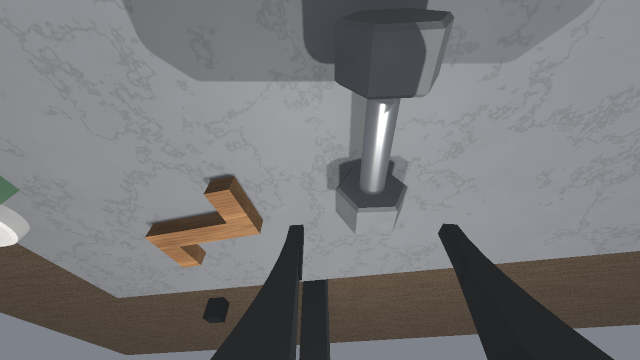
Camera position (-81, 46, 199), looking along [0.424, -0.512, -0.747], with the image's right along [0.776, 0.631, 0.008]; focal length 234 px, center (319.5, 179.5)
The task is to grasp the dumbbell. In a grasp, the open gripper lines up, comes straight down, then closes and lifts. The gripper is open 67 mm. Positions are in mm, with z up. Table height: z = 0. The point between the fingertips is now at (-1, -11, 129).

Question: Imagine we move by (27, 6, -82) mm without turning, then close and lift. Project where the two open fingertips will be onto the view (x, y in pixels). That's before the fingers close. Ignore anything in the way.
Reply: (340, 153) and (424, 152)

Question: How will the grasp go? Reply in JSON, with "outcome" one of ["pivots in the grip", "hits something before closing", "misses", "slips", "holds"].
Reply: {"outcome": "misses"}

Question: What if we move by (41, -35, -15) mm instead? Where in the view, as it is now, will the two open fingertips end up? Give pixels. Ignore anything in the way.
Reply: (322, 258) and (419, 257)

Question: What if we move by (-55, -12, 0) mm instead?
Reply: (181, 193) and (341, 192)

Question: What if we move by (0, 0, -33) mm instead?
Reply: (306, 183) and (418, 182)
